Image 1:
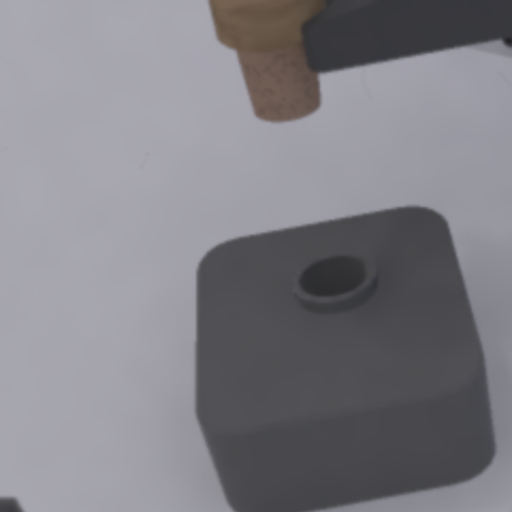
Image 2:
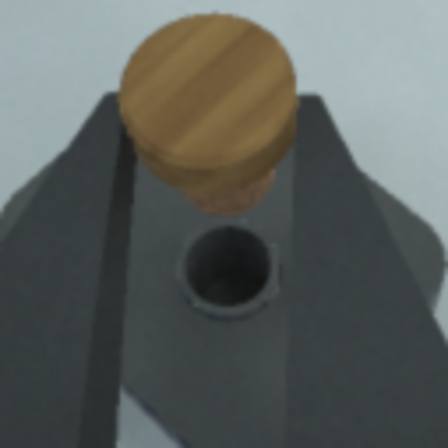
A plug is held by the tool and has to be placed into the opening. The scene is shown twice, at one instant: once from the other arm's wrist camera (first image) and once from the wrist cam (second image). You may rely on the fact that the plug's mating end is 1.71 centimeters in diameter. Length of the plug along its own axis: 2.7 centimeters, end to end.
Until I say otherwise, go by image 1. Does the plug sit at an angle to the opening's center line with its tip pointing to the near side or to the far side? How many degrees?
Near side, 1 degree

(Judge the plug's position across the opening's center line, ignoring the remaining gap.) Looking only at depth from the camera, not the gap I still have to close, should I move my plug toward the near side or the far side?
Toward the near side.

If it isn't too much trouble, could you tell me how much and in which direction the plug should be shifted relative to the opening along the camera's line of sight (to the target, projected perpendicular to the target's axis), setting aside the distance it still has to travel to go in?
4 mm toward the camera

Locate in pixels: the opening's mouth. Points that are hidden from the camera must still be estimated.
[333, 276]

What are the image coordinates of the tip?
[287, 106]

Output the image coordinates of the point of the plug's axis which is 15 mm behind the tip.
[274, 39]

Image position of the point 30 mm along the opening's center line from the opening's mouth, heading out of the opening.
[308, 166]

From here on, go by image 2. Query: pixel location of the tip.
[225, 170]

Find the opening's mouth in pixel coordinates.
[227, 265]

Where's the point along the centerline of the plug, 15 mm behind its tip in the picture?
[215, 125]

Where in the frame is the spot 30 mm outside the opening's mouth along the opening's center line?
[210, 199]

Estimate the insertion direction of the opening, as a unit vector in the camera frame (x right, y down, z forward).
[-0.01, 0.53, 0.85]

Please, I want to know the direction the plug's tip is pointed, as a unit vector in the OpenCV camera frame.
[-0.01, 0.49, 0.87]

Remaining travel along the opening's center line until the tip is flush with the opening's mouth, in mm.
43 mm

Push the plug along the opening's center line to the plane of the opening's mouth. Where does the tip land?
[248, 272]

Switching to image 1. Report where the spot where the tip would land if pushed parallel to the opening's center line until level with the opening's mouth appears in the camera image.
[325, 269]
